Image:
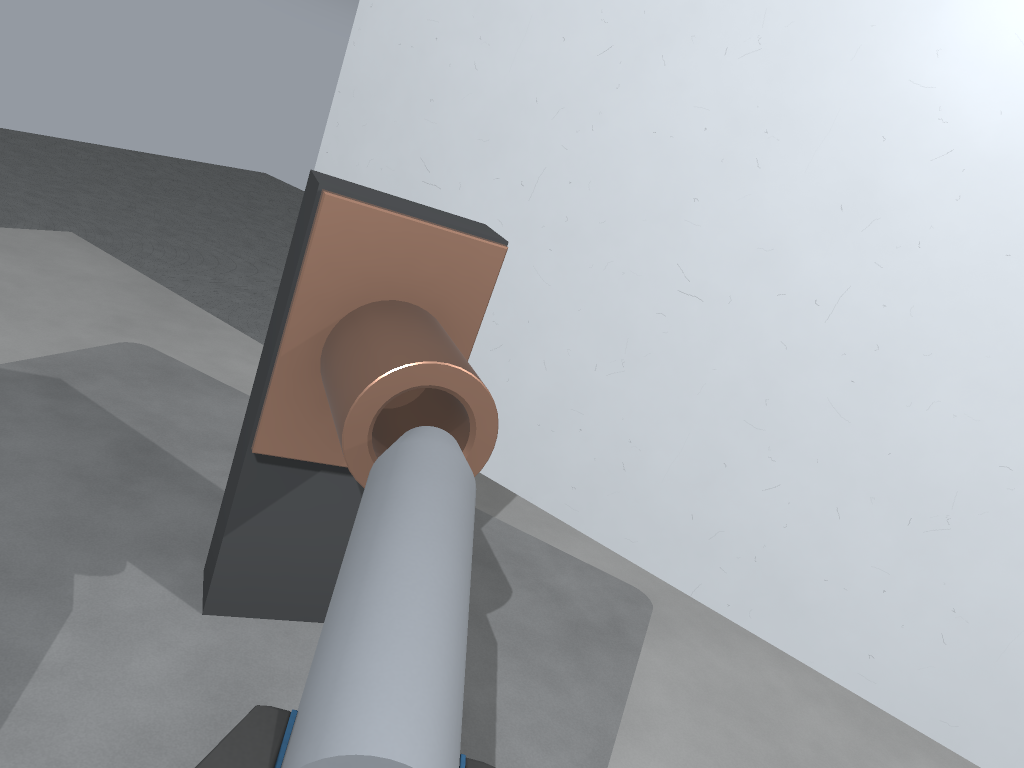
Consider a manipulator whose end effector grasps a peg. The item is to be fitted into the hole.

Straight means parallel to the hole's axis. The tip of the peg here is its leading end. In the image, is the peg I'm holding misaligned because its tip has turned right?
Yes
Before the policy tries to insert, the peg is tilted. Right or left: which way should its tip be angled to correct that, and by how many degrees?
Left, 17 degrees
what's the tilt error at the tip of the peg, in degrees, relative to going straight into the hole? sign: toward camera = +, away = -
-7°
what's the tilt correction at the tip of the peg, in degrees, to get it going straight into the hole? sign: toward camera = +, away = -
+7°
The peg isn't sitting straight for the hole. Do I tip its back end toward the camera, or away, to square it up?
Away
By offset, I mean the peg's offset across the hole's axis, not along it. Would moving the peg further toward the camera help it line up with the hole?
Yes
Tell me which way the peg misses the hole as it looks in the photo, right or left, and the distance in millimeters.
Left, 1.2 millimeters
